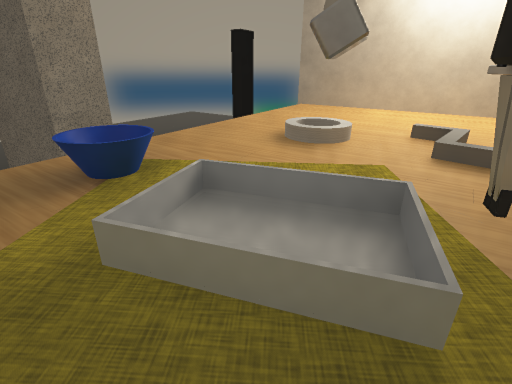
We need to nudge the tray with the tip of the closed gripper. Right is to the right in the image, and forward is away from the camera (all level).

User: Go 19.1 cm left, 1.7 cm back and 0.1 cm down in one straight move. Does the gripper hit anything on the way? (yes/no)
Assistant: yes
